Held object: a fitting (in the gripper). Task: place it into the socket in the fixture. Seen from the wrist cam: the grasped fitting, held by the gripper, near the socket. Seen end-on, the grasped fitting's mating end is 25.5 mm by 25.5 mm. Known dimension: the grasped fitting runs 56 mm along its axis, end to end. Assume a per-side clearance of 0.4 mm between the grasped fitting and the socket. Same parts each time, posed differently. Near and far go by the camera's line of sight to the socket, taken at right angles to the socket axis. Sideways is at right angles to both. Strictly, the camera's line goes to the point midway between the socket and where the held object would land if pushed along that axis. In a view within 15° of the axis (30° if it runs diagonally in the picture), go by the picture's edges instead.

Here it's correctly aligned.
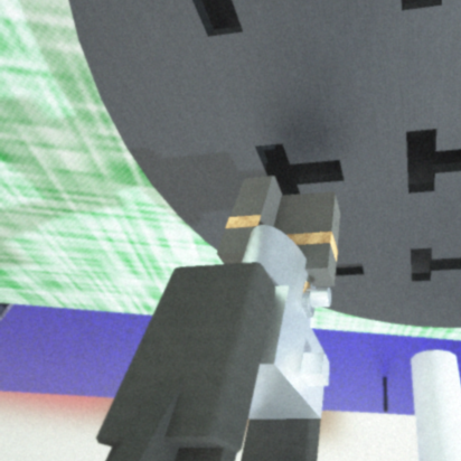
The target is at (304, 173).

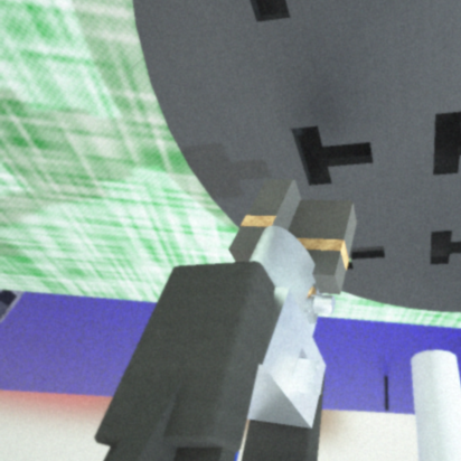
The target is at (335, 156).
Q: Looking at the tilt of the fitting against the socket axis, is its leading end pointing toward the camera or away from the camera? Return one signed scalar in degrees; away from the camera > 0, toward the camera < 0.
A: 1

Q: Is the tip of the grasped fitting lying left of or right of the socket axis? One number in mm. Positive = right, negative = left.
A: -4

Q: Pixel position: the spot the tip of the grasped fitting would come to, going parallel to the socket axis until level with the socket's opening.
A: (323, 160)

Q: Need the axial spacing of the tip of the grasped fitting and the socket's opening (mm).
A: 25 mm

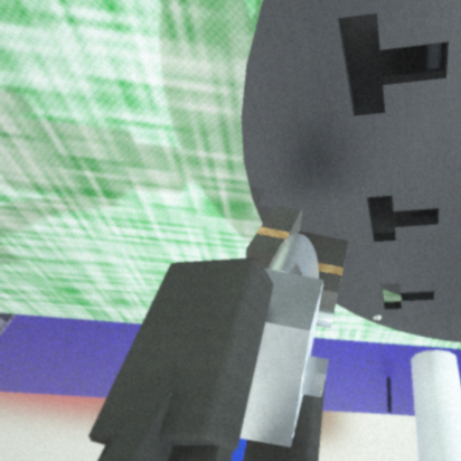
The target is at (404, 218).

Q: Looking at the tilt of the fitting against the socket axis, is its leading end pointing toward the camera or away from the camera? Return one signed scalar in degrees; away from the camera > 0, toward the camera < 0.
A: 21

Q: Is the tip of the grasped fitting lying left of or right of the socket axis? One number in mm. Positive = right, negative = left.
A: -34

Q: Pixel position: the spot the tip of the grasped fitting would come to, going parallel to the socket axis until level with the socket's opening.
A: (315, 209)

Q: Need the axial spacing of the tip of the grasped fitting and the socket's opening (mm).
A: 16 mm

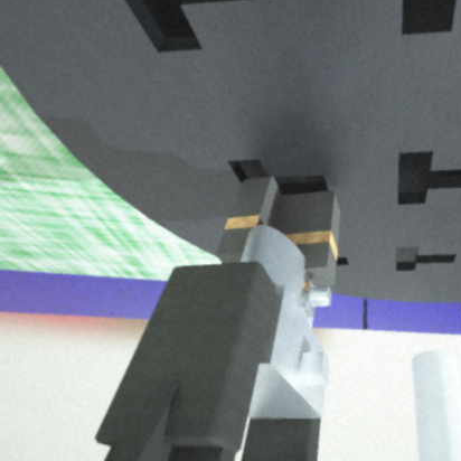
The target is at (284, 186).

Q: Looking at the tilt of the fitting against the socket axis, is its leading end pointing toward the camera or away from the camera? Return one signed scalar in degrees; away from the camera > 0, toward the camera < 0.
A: 11

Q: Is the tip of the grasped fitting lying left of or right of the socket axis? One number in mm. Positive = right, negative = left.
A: 5

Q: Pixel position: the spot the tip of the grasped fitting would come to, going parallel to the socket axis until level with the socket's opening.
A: (299, 193)

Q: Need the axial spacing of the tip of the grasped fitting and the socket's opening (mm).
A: 4 mm

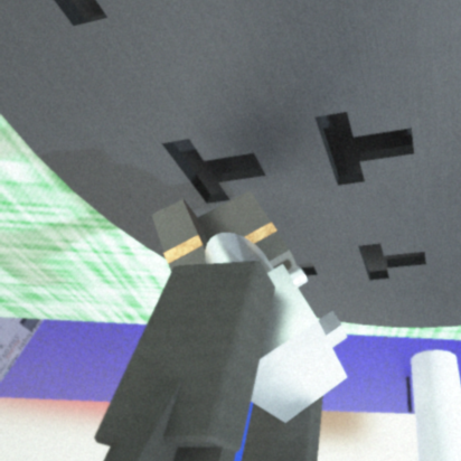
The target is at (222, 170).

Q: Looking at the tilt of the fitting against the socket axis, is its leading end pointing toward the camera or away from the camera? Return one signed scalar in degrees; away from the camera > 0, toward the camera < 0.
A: 21

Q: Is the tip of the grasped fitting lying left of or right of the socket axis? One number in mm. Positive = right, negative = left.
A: 4

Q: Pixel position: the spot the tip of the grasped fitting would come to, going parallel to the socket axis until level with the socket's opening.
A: (231, 183)

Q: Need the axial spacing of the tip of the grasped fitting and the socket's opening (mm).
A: 16 mm

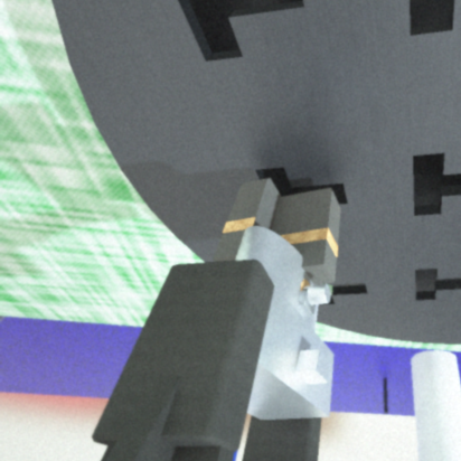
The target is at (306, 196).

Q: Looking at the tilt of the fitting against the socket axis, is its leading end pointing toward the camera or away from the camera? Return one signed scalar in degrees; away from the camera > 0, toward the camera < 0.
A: 0

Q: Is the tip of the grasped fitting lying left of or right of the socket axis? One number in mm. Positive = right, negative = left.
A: -2

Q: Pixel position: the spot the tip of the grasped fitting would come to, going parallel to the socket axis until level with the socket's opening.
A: (301, 191)

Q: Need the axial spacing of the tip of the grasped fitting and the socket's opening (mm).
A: 6 mm

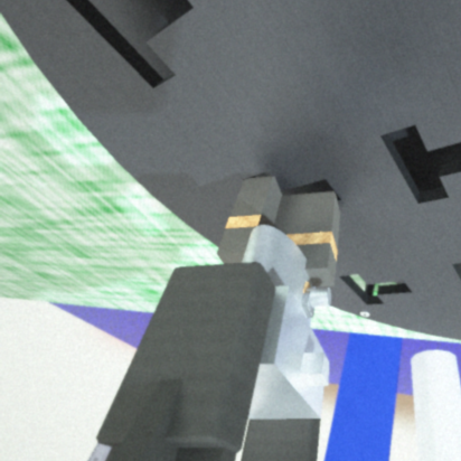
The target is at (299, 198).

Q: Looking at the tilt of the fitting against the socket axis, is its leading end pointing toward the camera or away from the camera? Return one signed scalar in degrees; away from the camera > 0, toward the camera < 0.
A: 7

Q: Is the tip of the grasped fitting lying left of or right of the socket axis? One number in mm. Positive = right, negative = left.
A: 0

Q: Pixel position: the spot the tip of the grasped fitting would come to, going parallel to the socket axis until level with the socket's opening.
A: (300, 198)

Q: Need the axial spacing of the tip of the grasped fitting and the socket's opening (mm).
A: 2 mm

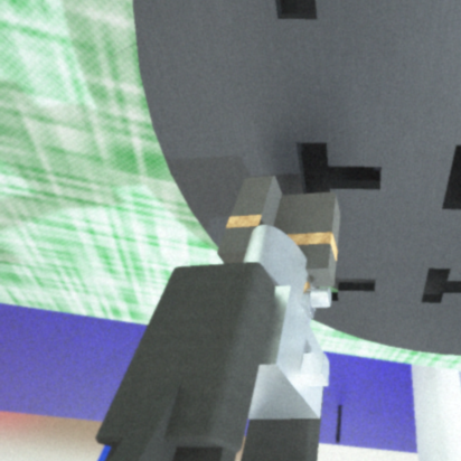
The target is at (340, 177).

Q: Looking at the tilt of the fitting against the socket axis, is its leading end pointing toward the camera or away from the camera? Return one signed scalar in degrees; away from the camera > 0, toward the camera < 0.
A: -4

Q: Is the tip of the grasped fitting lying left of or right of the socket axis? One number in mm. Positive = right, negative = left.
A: -12

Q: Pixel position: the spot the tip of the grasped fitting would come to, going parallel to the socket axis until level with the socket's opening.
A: (302, 185)

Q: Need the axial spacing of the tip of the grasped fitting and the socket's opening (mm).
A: 9 mm
